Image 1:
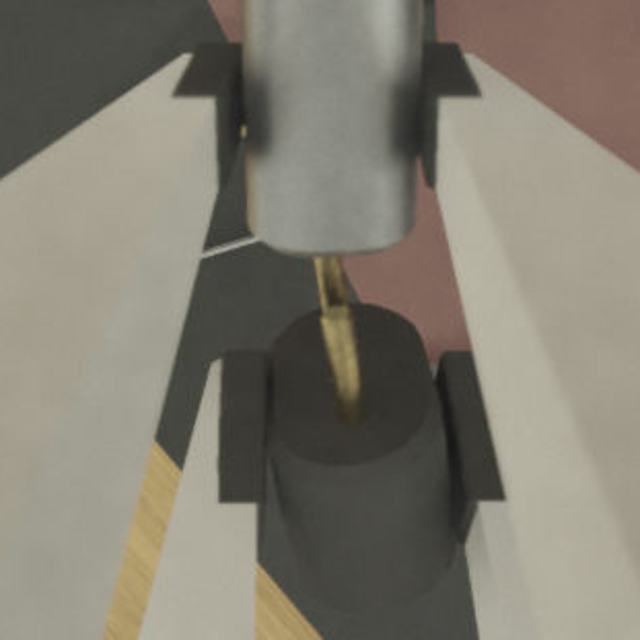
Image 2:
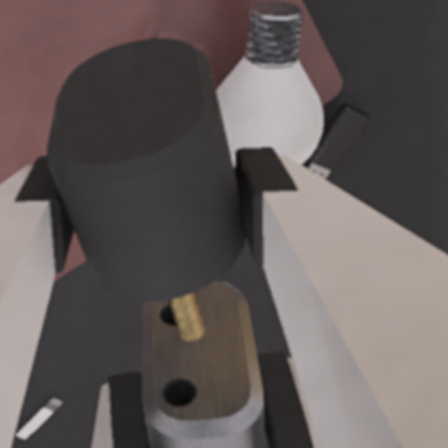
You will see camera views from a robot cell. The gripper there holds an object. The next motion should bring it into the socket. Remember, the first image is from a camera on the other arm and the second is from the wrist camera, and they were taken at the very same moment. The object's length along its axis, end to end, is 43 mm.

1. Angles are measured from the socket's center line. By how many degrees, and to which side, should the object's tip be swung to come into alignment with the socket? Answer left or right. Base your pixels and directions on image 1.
8.2 degrees, right
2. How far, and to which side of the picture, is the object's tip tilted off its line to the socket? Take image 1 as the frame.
8.2° to the left
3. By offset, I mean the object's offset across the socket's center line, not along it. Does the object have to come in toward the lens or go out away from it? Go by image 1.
in
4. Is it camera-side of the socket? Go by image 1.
No.
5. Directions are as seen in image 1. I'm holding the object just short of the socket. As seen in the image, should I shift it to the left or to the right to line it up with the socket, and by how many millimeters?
To the right, 3.5 mm
